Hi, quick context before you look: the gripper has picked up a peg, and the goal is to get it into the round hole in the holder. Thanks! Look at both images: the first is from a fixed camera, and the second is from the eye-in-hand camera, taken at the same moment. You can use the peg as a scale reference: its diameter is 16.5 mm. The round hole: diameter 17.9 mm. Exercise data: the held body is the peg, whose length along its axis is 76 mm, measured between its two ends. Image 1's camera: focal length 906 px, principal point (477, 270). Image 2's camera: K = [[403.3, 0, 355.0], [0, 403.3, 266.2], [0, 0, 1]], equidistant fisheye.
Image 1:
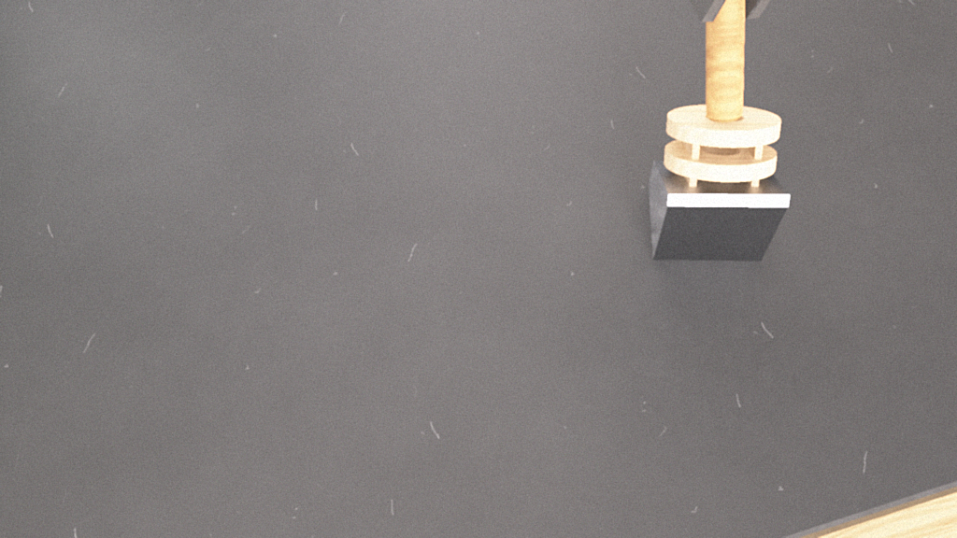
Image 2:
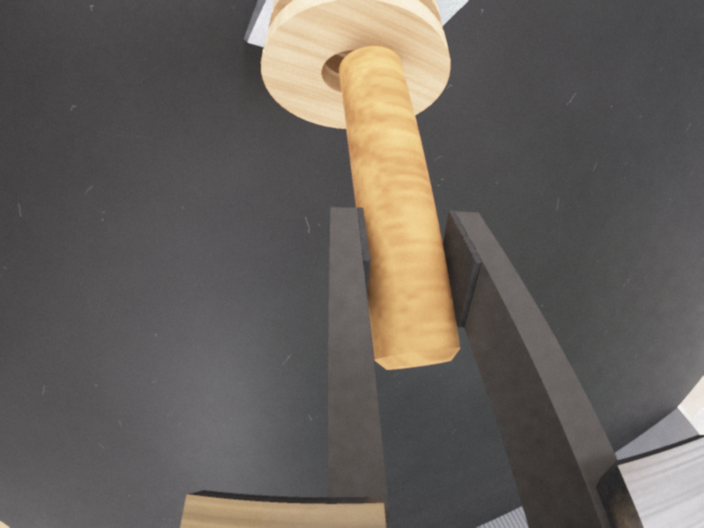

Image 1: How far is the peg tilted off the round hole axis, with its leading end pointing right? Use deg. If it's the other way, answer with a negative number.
+5
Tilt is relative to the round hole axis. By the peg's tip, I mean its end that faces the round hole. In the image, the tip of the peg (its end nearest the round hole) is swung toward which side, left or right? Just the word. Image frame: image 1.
right
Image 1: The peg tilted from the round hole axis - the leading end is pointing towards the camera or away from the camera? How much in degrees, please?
4° away
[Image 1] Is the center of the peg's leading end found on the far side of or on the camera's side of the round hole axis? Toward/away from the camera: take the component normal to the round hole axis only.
Camera's side
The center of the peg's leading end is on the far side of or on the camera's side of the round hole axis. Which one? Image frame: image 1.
Camera's side
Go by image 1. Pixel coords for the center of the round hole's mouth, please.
(724, 117)
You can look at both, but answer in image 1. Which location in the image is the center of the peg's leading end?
(724, 118)
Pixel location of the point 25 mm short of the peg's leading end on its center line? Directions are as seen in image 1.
(724, 65)
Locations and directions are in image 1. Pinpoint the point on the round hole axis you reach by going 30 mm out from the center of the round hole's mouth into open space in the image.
(730, 52)
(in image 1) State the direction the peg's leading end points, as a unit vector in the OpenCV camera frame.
[0.11, 0.90, 0.43]
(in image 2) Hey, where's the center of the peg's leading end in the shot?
(369, 63)
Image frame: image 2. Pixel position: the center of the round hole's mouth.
(353, 73)
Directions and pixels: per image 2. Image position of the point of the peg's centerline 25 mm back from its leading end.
(383, 138)
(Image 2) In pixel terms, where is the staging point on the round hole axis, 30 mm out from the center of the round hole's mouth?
(354, 164)
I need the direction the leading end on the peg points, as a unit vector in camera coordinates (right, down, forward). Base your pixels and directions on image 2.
[-0.11, -0.95, 0.30]
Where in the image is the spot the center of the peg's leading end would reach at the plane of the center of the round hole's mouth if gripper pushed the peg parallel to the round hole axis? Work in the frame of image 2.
(369, 61)
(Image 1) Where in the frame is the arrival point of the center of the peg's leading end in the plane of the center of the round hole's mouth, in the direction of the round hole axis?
(724, 120)
